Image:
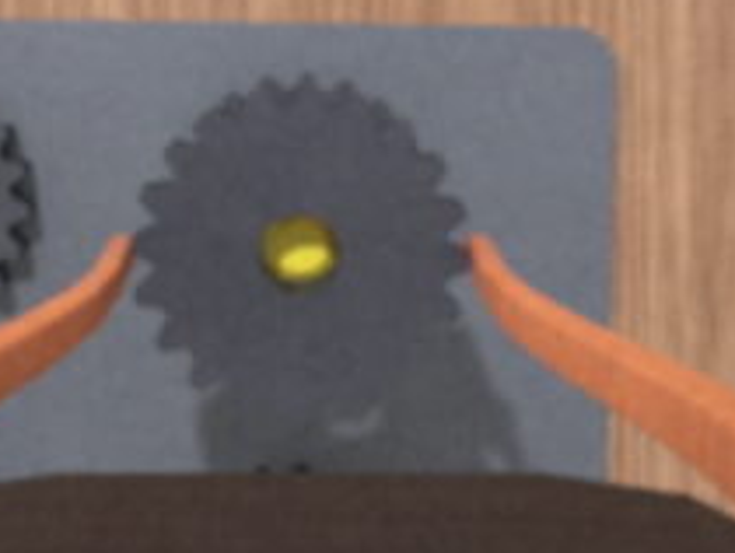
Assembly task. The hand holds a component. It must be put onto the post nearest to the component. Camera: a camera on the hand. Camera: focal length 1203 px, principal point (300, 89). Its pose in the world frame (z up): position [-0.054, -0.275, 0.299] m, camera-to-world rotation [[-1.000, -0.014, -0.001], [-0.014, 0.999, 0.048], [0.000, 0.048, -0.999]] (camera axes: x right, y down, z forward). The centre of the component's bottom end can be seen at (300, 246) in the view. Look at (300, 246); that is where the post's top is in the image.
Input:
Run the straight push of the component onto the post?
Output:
Yes. It's lined up and straight, so push it straight on.
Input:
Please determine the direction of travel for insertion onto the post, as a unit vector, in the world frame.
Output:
[0.00, 0.00, -1.00]
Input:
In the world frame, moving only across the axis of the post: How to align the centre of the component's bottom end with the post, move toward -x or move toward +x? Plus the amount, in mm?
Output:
0 mm
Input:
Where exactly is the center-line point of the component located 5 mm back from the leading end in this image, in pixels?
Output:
(300, 252)
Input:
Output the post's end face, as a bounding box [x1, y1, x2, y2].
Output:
[275, 221, 326, 271]
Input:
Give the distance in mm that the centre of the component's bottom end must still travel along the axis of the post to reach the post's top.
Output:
Unclear from nearly end-on: roughly 0 to 11 mm. A side view would help.
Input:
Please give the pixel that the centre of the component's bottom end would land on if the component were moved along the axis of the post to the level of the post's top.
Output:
(300, 246)
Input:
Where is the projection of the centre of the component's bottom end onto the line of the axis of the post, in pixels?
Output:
(300, 246)
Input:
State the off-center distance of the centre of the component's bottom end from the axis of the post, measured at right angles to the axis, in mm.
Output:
0 mm
